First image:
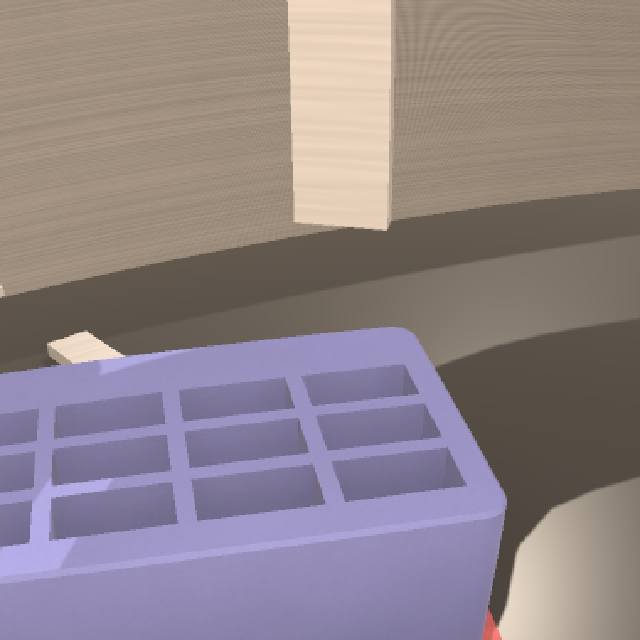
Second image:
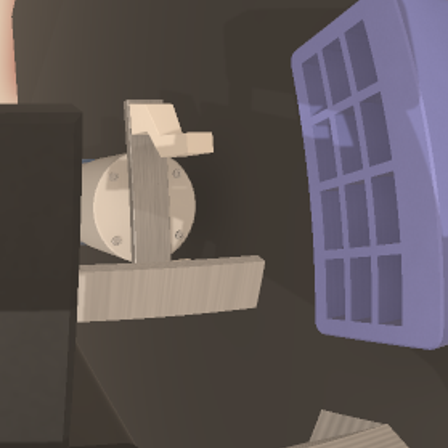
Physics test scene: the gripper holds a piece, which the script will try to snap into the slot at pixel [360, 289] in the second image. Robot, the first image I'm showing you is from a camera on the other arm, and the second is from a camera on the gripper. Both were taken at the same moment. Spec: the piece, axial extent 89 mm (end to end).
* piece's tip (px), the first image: [343, 222]
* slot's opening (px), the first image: [378, 426]
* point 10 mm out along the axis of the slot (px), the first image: [379, 377]
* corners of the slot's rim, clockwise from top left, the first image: [315, 415], [424, 403], [442, 436], [327, 450]
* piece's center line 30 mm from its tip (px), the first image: [342, 27]
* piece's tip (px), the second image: [257, 281]
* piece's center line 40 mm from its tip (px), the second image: [120, 292]
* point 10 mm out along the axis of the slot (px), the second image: [337, 293]
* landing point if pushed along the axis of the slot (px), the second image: [359, 268]
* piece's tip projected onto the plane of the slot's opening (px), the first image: [341, 431]

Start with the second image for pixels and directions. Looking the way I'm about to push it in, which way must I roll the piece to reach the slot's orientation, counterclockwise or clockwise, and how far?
Counterclockwise, 23.6°.

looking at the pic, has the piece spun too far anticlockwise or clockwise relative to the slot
clockwise

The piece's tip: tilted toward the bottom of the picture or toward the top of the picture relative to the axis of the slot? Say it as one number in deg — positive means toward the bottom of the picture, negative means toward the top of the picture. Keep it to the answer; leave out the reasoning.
0.0

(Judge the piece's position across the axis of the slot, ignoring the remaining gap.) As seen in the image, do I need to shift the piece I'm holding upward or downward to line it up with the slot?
downward

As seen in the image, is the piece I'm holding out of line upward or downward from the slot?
upward

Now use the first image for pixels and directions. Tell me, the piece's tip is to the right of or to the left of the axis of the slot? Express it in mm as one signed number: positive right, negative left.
-6.3

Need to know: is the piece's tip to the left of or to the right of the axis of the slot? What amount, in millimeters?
left, 6.3 mm
